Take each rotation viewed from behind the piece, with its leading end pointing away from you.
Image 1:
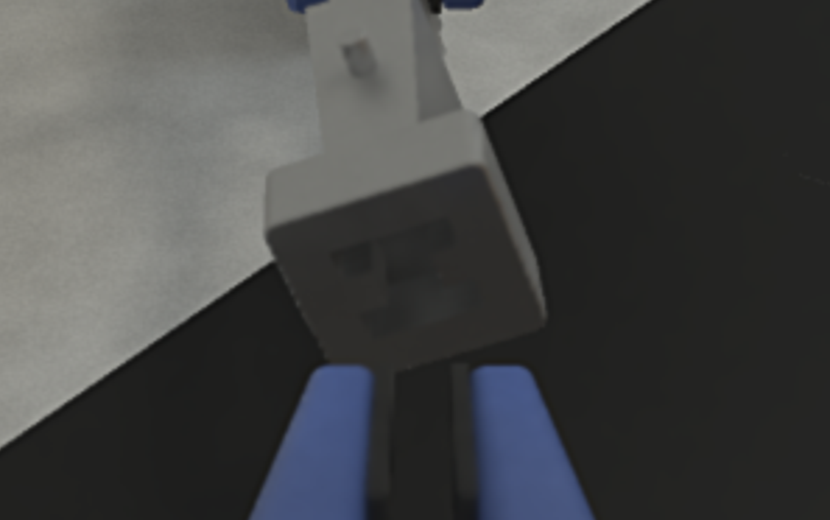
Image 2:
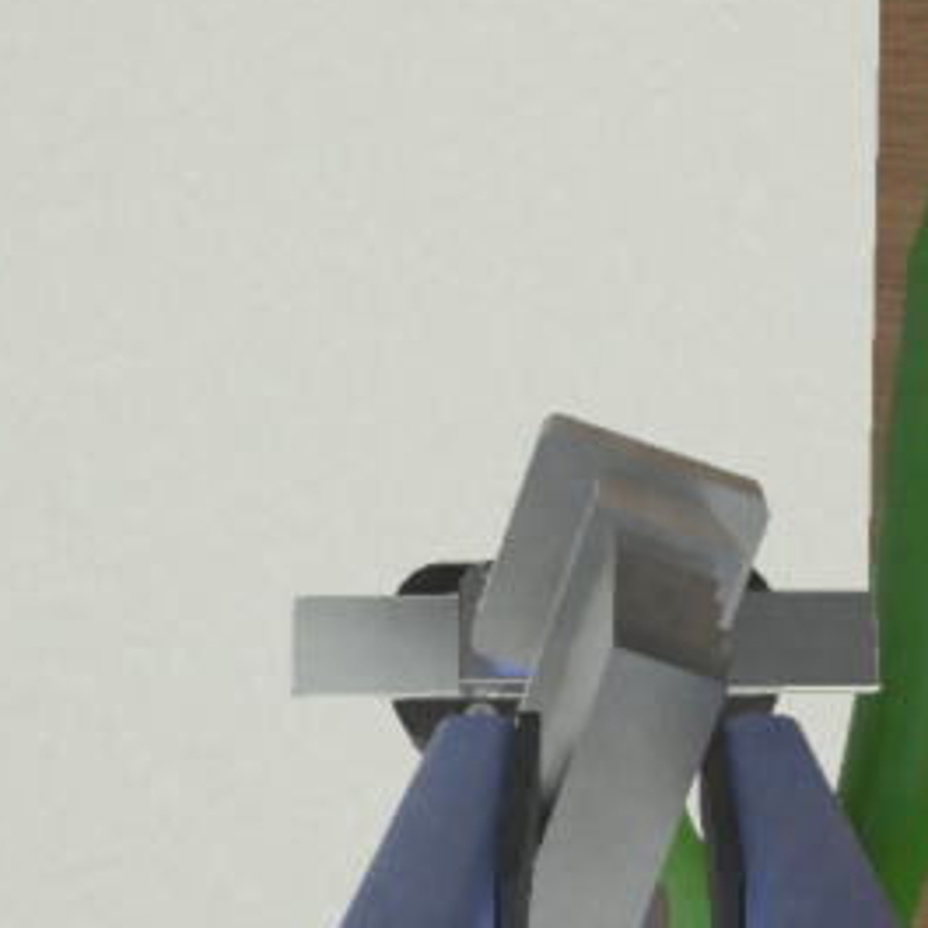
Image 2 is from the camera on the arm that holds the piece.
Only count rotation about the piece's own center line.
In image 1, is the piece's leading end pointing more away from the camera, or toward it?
toward

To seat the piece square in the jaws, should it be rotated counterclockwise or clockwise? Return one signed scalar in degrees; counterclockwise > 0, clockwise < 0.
19

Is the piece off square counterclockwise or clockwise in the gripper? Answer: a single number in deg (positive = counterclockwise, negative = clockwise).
-19
